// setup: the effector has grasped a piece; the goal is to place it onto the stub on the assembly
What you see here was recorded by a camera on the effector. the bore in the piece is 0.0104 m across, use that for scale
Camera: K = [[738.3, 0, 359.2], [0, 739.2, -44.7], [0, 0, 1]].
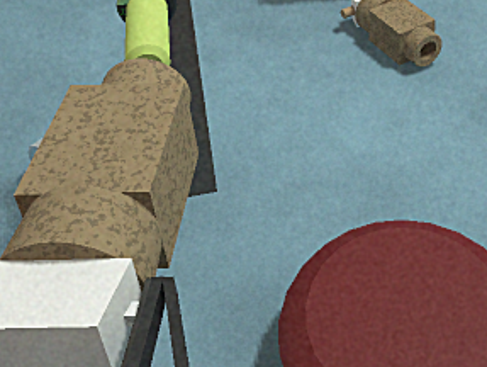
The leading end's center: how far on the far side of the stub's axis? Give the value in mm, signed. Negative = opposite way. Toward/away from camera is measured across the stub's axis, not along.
0
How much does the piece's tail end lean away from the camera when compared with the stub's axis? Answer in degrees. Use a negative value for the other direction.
4
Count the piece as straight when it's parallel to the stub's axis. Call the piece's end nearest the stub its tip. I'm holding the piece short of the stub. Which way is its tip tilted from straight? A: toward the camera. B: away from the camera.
A
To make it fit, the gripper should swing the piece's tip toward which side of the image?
Left
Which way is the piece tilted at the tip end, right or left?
Right
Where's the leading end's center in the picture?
[147, 92]
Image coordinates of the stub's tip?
[147, 66]
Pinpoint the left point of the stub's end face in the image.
[131, 67]
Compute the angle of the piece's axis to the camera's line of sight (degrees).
43
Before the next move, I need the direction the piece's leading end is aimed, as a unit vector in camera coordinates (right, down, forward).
[0.00, -0.51, 0.86]
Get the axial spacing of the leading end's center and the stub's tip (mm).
9
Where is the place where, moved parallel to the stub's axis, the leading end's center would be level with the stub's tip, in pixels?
[147, 67]
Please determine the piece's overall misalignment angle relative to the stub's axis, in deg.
15
